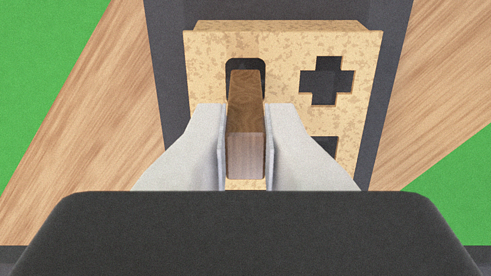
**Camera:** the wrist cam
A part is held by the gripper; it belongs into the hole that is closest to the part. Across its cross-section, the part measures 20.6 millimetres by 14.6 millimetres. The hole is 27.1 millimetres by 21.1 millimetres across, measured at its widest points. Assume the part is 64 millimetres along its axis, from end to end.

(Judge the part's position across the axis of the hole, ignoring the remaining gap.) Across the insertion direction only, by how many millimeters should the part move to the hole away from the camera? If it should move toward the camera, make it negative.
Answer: -1 mm
